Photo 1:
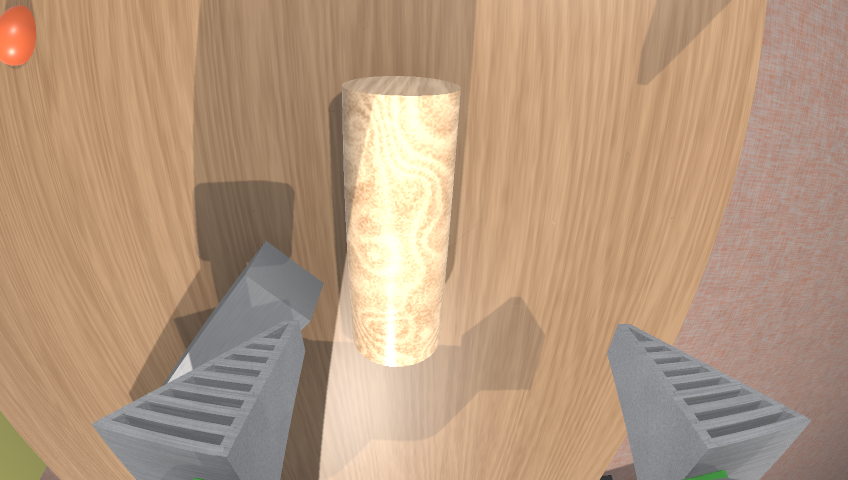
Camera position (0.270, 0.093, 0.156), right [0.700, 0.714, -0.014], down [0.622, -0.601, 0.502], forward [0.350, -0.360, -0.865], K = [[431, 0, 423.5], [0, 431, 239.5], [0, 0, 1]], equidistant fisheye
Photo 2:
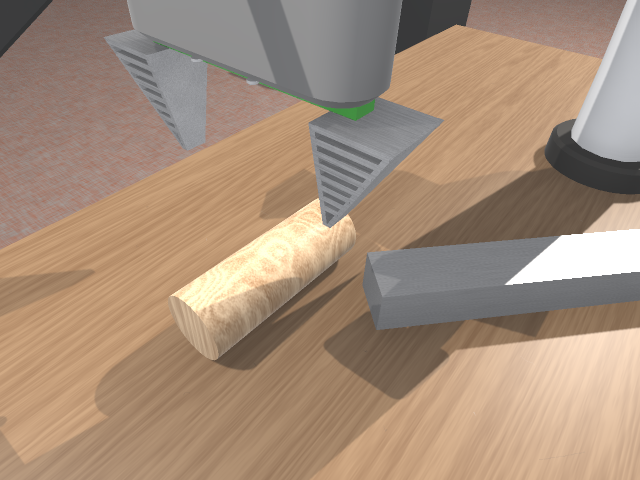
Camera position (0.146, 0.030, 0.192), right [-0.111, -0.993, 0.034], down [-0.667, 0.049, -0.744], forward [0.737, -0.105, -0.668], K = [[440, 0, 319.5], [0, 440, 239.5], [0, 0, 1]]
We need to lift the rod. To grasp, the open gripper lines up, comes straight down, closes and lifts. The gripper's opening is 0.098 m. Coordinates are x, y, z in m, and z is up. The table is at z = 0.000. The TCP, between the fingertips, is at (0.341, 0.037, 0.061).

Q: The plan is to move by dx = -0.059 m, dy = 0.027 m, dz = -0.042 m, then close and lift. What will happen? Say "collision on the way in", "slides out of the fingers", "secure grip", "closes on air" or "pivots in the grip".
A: secure grip
